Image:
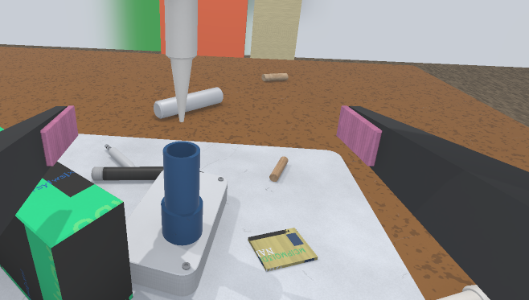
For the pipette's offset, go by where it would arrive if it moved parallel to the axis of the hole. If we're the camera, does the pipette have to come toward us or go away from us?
toward us

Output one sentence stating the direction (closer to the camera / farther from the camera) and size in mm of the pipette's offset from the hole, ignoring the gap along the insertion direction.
The pipette is 1.7 mm farther from the camera.

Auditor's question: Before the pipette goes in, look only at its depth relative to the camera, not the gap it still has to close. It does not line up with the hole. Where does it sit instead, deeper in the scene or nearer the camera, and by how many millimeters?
Deeper in the scene, 1.7 mm
